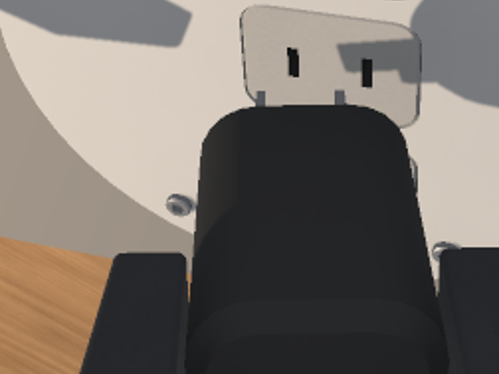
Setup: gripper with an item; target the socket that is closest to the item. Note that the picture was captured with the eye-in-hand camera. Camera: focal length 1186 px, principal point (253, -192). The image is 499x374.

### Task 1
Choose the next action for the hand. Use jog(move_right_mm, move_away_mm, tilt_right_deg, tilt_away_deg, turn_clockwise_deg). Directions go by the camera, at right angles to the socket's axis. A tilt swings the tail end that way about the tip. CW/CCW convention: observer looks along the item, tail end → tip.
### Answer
jog(3.0, 0.9, -11, 17, 0)
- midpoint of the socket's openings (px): (329, 68)
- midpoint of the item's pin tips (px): (300, 106)
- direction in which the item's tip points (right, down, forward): [0.00, -0.32, 0.95]
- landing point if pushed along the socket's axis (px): (314, 59)
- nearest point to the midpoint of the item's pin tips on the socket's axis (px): (316, 115)
